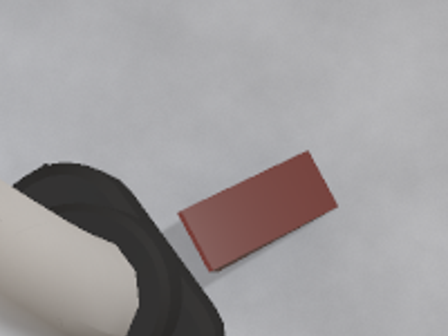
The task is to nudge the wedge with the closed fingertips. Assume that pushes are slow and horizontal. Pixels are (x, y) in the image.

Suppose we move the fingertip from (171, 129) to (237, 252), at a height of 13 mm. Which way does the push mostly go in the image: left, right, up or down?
down

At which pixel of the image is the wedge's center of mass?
(243, 219)

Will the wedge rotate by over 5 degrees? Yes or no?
Yes
